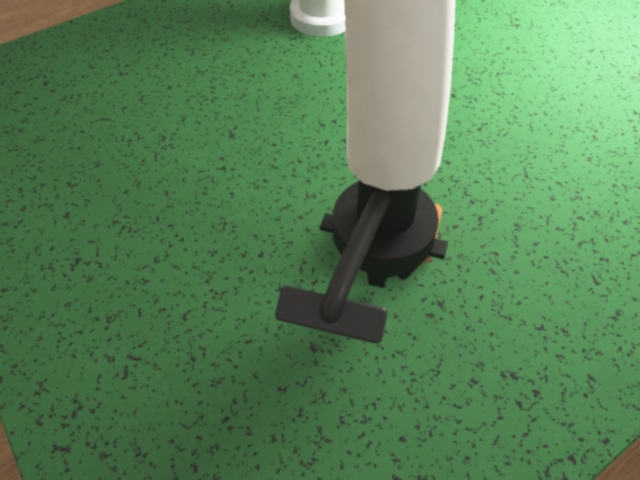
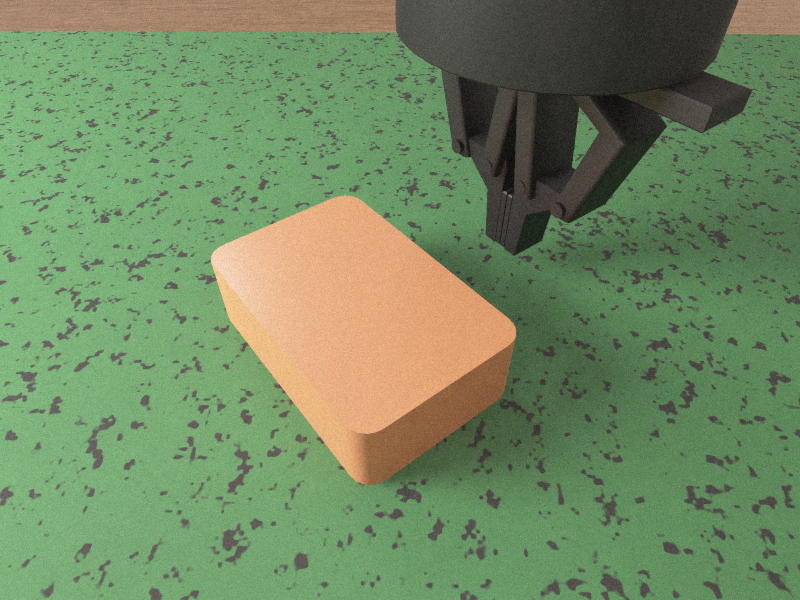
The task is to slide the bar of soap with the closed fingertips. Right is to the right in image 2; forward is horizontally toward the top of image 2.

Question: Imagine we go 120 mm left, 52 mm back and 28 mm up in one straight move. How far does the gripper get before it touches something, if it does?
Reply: About 34 mm
